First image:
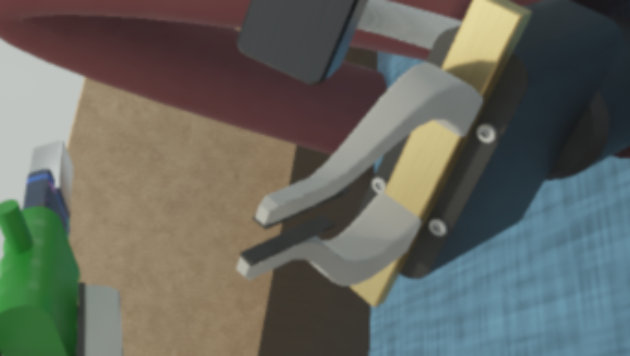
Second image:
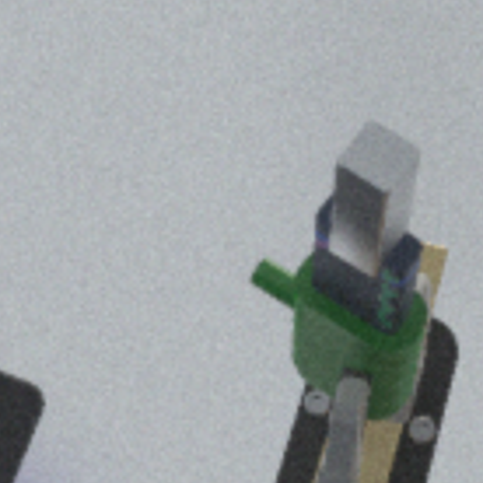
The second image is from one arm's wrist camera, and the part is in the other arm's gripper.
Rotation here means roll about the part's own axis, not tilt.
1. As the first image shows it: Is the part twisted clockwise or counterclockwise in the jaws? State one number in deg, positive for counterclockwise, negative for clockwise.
19
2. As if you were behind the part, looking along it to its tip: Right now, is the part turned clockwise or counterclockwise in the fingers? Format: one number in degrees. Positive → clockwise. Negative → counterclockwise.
-19
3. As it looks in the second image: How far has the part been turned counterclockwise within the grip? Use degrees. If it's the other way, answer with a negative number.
-19
